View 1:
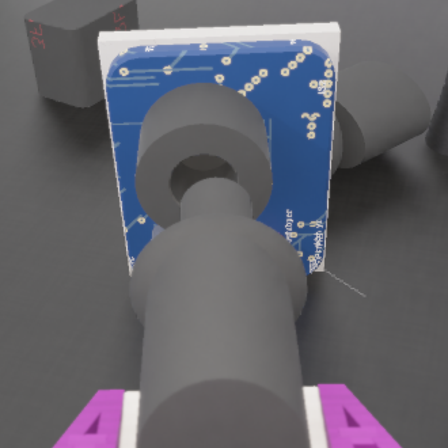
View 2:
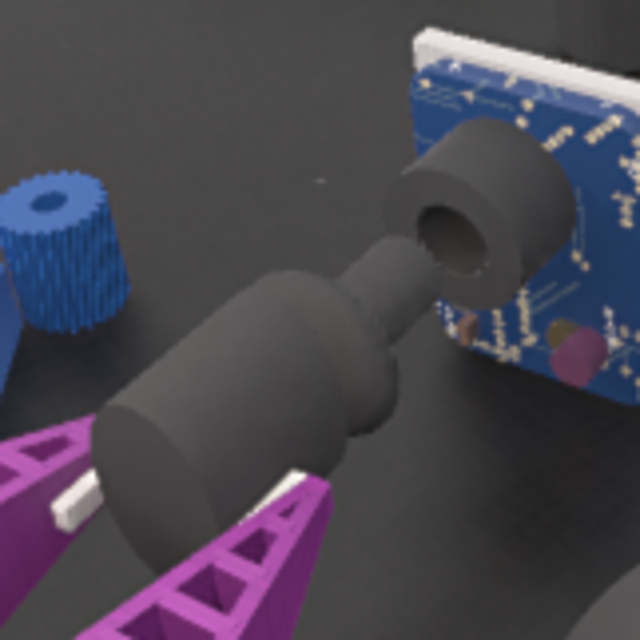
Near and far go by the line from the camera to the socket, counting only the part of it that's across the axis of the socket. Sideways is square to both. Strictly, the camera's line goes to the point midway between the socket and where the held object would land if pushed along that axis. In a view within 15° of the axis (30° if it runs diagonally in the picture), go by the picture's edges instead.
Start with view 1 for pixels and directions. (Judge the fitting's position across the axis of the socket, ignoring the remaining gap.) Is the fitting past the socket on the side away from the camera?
No

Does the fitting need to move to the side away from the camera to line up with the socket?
Yes

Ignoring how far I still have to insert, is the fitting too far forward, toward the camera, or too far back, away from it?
It's too far forward.

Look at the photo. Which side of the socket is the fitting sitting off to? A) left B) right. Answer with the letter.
B

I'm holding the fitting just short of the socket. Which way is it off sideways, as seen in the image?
Right.

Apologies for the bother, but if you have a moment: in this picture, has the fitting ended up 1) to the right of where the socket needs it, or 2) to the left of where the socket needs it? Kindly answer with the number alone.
1
